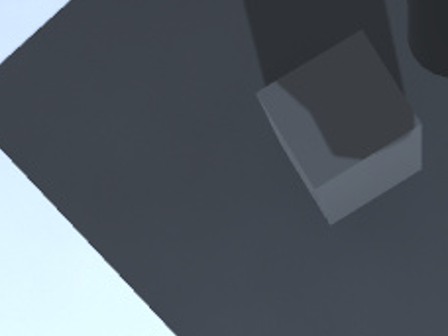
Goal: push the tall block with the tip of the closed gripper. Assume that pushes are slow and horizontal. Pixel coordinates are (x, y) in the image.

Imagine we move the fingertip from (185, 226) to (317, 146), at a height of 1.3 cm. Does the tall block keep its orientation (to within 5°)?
No.
